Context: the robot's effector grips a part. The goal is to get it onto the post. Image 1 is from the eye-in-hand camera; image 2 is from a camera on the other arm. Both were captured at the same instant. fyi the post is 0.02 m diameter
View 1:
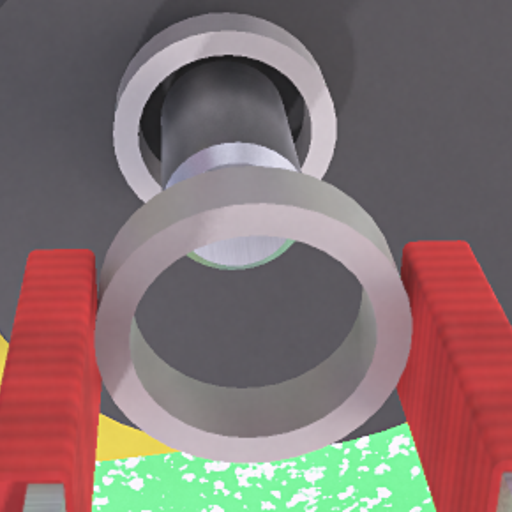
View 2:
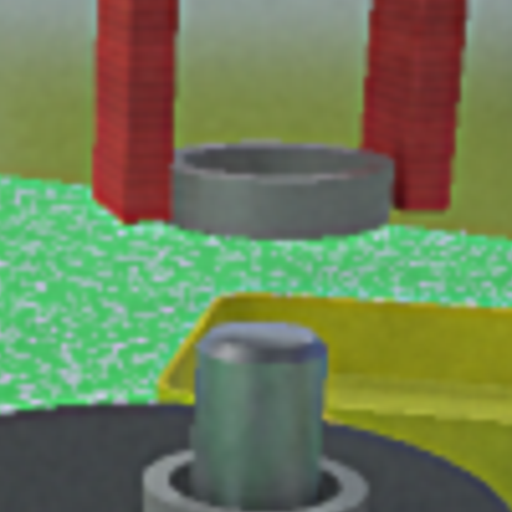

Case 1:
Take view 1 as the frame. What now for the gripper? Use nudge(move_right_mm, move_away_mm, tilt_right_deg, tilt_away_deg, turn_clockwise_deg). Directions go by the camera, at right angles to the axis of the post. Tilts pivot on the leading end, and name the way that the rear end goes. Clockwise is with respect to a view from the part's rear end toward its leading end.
nudge(0.0, 0.0, 0, 0, 0)
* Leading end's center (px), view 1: [247, 296]
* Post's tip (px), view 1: [236, 215]
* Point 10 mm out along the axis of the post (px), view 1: [241, 256]
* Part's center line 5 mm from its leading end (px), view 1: [250, 322]
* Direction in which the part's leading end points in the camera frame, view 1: [-0.02, -0.40, 0.92]
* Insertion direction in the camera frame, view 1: [-0.02, -0.40, 0.92]
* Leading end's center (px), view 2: [269, 216]
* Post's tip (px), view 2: [262, 334]
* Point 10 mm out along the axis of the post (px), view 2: [266, 271]
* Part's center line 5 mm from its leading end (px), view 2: [271, 183]
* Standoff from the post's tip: 18 mm
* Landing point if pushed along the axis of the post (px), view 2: [262, 334]
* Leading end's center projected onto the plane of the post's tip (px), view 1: [236, 215]
